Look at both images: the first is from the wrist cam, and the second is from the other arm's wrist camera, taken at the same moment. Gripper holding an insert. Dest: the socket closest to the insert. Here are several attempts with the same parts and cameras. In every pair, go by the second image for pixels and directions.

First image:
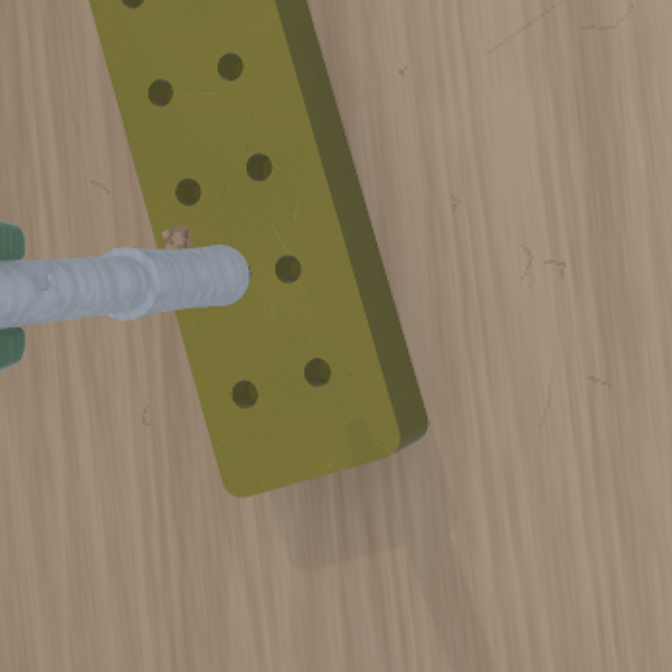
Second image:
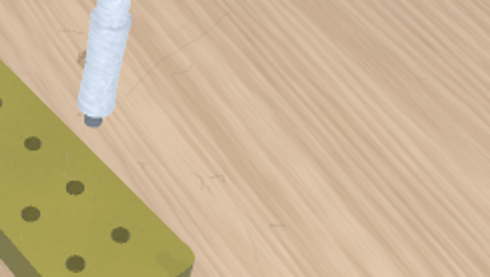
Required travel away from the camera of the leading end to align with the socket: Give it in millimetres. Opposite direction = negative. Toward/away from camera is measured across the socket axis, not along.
-1.4

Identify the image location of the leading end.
[92, 121]

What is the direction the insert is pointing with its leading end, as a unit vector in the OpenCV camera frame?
[-0.11, 0.66, 0.74]

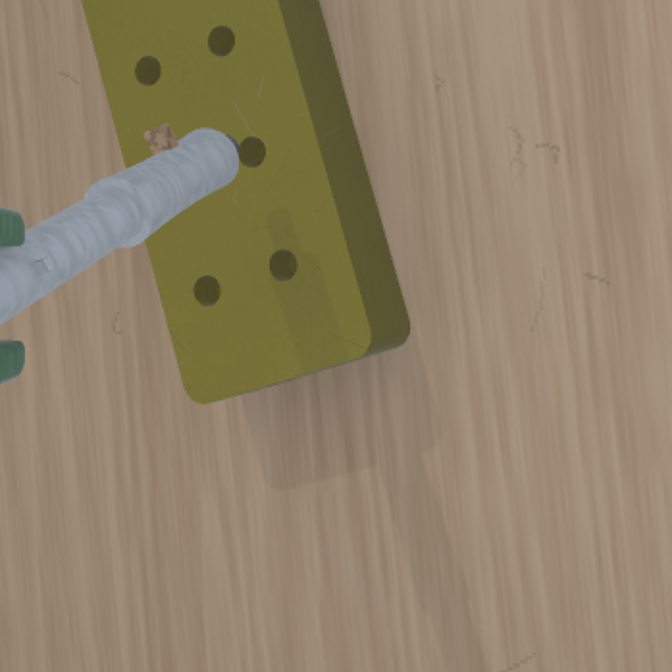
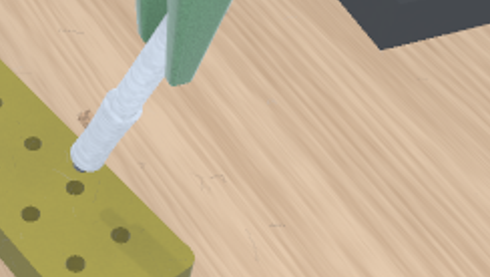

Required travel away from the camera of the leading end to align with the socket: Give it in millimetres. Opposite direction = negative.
-0.4

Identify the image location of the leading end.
[80, 164]

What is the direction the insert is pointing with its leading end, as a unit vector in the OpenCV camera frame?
[-0.29, 0.42, 0.86]
